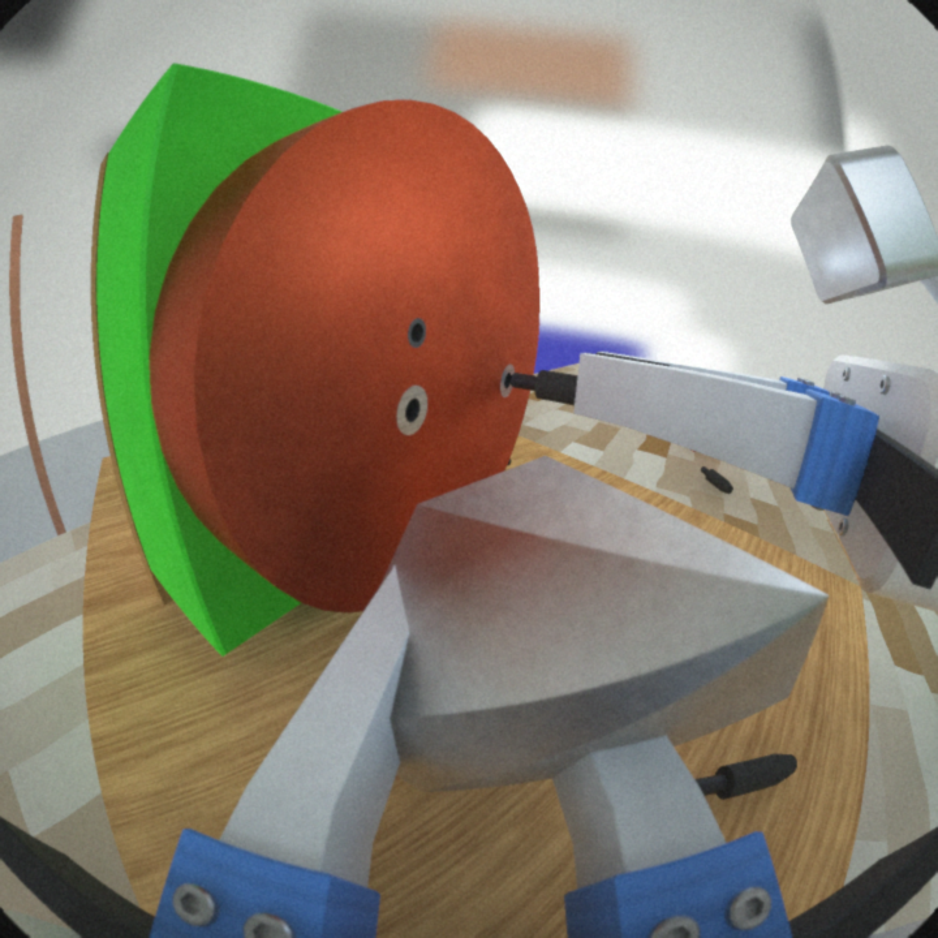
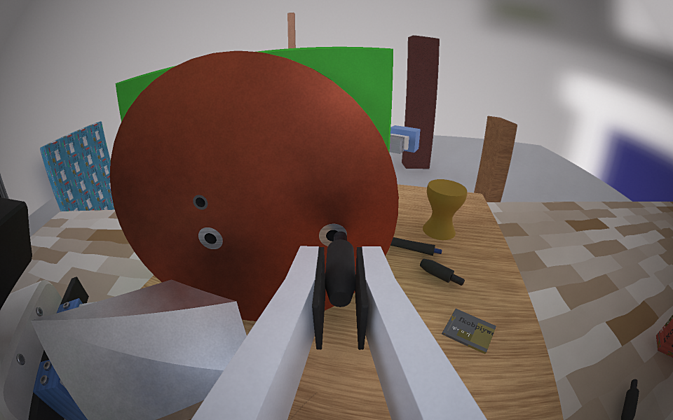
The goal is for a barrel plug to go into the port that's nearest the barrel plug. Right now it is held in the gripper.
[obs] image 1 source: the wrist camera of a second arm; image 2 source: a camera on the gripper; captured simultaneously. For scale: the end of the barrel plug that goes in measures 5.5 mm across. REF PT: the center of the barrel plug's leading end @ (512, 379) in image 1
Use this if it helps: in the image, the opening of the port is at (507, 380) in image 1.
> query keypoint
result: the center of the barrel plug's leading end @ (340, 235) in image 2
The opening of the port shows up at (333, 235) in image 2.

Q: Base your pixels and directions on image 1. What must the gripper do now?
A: Swing the barrel plug's rear end 2.4° toward the bottom of the picture and 4.4° further from the camera, pivoting on its tip. Move the barrel plug 0.7 mm toward the bottom of the picture and 3.0 mm nearer to the camera. Then guide it straight in.
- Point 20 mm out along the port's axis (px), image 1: (561, 392)
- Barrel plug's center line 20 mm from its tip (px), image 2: (340, 264)
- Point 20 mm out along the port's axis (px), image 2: (335, 267)
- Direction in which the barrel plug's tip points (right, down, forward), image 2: [0.01, -0.44, 0.90]
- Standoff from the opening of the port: 0.5 mm
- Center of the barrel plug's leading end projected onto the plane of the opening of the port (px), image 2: (340, 235)
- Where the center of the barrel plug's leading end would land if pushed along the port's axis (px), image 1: (511, 379)
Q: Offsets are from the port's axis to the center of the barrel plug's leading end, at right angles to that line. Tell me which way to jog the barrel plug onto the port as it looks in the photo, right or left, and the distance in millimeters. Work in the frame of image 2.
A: Left, 3.1 millimeters
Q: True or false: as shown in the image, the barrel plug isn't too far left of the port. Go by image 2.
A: True
